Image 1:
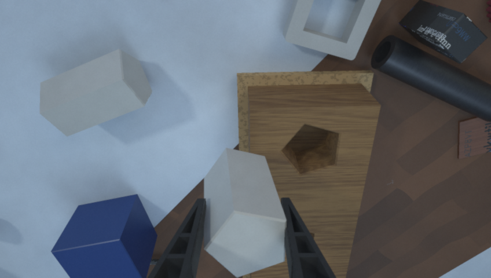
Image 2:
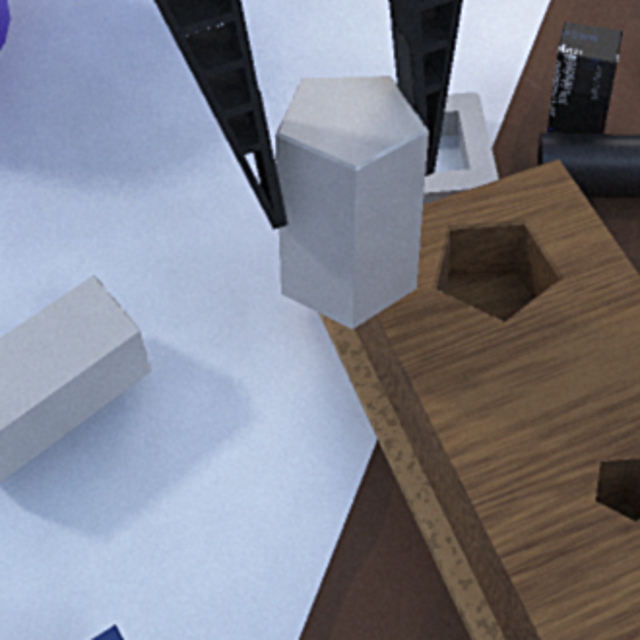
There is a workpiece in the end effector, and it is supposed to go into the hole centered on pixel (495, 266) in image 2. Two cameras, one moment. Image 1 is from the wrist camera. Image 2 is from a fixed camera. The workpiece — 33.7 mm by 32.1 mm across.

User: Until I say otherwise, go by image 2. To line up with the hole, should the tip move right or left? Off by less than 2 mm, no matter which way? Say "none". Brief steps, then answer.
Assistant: Tip at x=347, y=277, hole at x=495, y=266
Gap along the axis ≈ 20.1 mm
Pushed straight in, it lands at x=350, y=321
Its miss has a component of 143.4 px left
Scale that way ≈ 3.7 px/mm
Offset = 143.4 / 3.7 = 38.8 mm
=> Right
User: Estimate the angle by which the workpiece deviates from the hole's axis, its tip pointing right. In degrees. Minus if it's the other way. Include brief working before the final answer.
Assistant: Tip at x=347, y=277
50 mm back along its center line: x=350, y=125
If it were straight, that would be at x=340, y=143
The difference has a component of 8.7 px right
At about 4.49 px/mm, that's 8.7 / 4.49 = 1.9 mm
Its rear end leans asin(1.9 / 50) = 2° that way, so its tip points left
=> -2
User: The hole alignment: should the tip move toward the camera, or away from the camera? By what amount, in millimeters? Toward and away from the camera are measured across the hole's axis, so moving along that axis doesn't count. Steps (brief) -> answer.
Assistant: Image 2: tip at x=347, y=277, hole at x=495, y=266
Image 1: tip at x=237, y=174, hole at x=312, y=150
Let g be the gap along the axis, d the offset away from image 2's camera, and s the offset to the right in image 2
s ≈ -38.8 mm
In image 2 it looks -6.6 mm out along the axis: 0.6 g + 0.8 d + 0.08 s = -6.6
In image 1 it looks -1.0 mm out along the axis: 0.56 g - 0.56 d + 0.6 s = -1.0
Solving: g = 20.2 mm, d = -19.5 mm
=> Away, 19.5 mm
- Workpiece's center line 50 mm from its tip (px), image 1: x=248, y=240
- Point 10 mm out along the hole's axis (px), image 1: x=315, y=160
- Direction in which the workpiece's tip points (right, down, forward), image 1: [-0.11, -0.42, 0.90]
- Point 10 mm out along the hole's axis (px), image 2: x=497, y=243
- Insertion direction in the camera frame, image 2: [0.00, 0.64, 0.77]
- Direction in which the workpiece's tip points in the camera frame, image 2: [-0.05, 0.72, 0.69]
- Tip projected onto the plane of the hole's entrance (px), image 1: x=237, y=154
